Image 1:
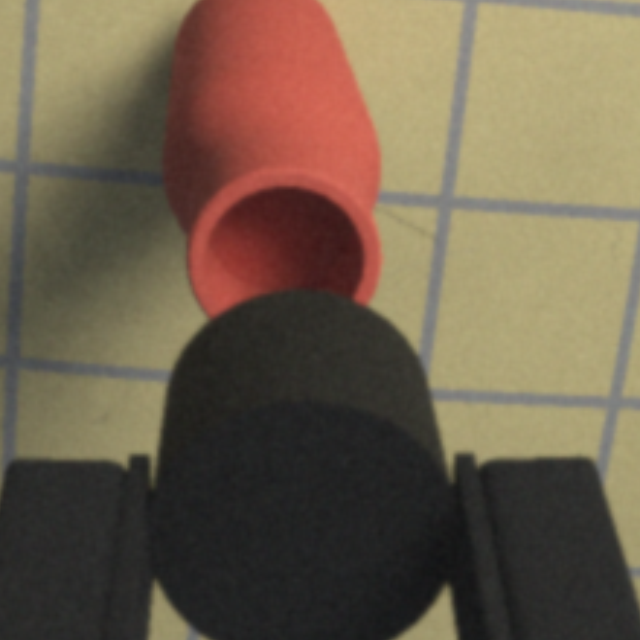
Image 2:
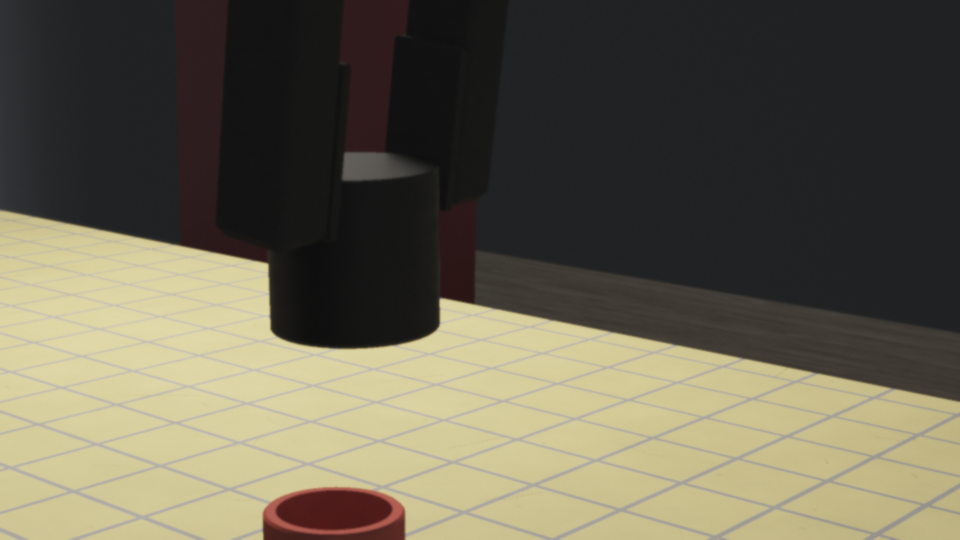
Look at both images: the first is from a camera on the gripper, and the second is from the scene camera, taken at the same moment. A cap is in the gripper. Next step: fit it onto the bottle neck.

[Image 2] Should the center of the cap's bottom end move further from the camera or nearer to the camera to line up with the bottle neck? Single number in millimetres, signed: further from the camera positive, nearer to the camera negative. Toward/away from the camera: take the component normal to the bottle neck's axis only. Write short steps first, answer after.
Image 2: leading end at (355, 326), bottle neck at (334, 509)
Image 1: leading end at (298, 411), bottle neck at (284, 262)
Let g be the gap along the axis, d the offset away from image 2's camera, and s the offset to the right in image 2
s ≈ 3.7 mm
In image 2 it looks 30.8 mm out along the axis: 0.94 g + 0.34 d = 30.8
In image 1 it looks -0.7 mm across the axis (right is positive): 0.85 d + 0.53 s = -0.7
Solving: g = 33.9 mm, d = -3.1 mm
Final answer: 3.1
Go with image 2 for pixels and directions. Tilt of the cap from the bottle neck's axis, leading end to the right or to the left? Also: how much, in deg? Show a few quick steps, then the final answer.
Leading end at (355, 326)
20 mm back along its center line: (352, 211)
If it were straight, that would be at (355, 210)
The difference has a component of 2.6 px to the left
At about 5.98 px/mm, that's 2.6 / 5.98 = 0.4 mm
Its tail end leans asin(0.4 / 20) = 1° that way, so its leading end points to the right
Final answer: Right, 1°
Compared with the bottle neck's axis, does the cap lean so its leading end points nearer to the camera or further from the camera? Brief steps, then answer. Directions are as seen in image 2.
If it were straight, the cap would be seen about 77° from end-on
It's seen about 75° from end-on
Its tail end leans 77 - 75 = 2° nearer to the camera, so its leading end points further from the camera
Final answer: Further
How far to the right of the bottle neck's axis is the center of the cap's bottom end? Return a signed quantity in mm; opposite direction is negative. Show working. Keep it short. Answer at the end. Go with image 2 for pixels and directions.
Leading end at (355, 326), bottle neck at (334, 509)
Gap along the axis ≈ 33.9 mm
Pushed straight on, it lands at (355, 515)
Its miss has a component of 21.3 px to the right
Scale that way ≈ 5.72 px/mm
Offset = 21.3 / 5.72 = 3.7 mm
Final answer: 3.7
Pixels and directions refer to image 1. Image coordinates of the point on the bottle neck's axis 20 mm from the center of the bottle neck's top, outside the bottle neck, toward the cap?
(292, 321)
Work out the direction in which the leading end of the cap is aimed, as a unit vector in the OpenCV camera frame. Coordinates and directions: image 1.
[0.00, -0.20, 0.98]
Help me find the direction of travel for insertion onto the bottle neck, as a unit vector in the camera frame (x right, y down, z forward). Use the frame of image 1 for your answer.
[-0.04, -0.20, 0.98]
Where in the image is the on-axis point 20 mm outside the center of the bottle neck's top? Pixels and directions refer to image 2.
(333, 400)
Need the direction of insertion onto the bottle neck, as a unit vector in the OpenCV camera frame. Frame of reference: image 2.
[-0.02, 0.98, 0.20]
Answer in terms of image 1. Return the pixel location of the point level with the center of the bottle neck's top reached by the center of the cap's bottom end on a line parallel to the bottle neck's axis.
(283, 297)
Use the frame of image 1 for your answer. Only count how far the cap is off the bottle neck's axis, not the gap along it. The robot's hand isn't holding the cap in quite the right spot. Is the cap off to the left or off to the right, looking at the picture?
It's off to the left.
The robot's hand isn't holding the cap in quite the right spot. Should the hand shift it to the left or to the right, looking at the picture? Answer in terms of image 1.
It should shift it to the right.
